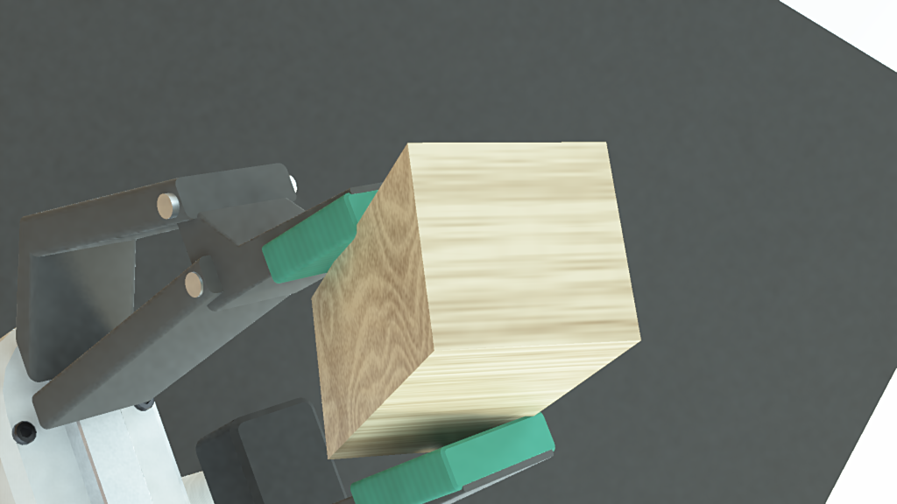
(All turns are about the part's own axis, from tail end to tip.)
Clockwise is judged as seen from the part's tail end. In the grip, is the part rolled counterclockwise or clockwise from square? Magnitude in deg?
Counterclockwise, 16.1°
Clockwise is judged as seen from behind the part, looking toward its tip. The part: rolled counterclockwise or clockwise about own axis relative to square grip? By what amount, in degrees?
Counterclockwise, 16.1°
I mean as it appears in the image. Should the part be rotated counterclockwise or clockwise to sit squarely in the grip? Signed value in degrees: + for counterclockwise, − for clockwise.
16.1
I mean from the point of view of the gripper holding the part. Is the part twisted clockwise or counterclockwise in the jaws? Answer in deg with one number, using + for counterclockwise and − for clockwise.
16.1
